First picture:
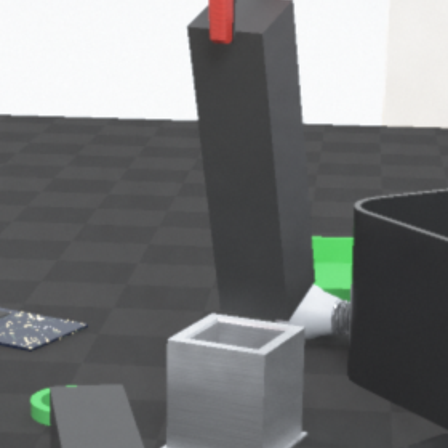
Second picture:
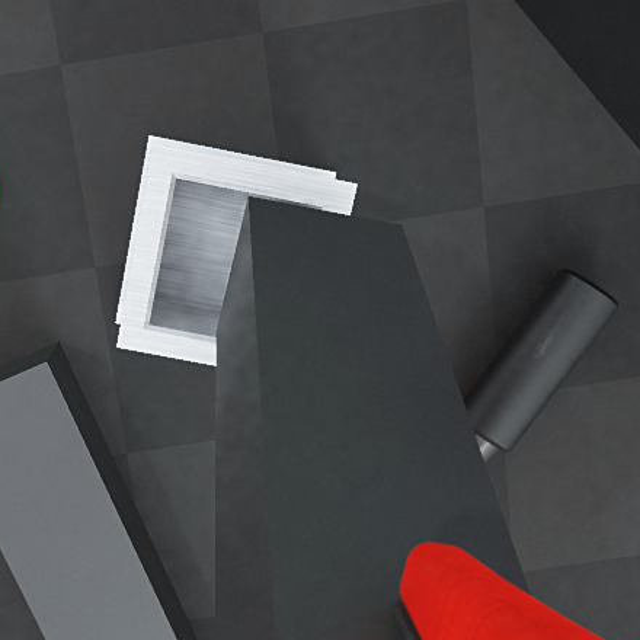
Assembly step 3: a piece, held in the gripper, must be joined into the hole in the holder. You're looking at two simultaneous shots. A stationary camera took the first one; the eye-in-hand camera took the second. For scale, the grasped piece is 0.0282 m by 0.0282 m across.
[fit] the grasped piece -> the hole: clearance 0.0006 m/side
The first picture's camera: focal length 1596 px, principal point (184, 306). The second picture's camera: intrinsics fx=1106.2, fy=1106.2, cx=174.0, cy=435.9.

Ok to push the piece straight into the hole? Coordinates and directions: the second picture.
Not yet. Tilt the piece's tail end 2° right and 20° toward the top of the picture, pivoting on its tip. Move the piece 12.2 mm left and 1.0 mm toward the top of the picture. Then slide it straight in.
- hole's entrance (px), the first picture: (237, 333)
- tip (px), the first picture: (268, 295)
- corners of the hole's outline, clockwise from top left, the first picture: (186, 337), (218, 318), (286, 328), (256, 348)
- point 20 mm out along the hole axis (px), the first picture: (238, 283)
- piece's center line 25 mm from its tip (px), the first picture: (263, 240)
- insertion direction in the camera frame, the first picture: [-0.01, 0.96, 0.27]
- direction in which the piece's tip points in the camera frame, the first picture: [0.11, 0.82, 0.56]
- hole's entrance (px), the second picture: (234, 267)
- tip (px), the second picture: (305, 281)
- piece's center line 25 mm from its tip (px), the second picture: (315, 347)
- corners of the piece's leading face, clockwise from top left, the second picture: (248, 195), (402, 225), (358, 359), (215, 333)
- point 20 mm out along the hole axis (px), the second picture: (241, 277)
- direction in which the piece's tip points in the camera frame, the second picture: [0.03, -0.56, 0.83]
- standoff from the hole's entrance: 16.6 mm
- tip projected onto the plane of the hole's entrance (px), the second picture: (295, 272)
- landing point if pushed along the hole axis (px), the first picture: (267, 336)
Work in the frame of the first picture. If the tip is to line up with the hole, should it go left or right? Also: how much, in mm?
left, 11.7 mm
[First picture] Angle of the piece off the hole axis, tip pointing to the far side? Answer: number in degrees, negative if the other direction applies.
19
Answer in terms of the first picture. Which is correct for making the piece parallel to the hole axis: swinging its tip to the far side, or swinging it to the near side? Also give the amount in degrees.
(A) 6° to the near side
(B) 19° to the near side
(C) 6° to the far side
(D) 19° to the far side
B
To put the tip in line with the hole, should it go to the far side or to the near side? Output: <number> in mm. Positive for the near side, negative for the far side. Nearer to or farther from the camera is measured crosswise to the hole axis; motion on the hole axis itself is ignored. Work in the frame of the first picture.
-3.6
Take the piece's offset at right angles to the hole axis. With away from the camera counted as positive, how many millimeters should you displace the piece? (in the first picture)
3.6 mm
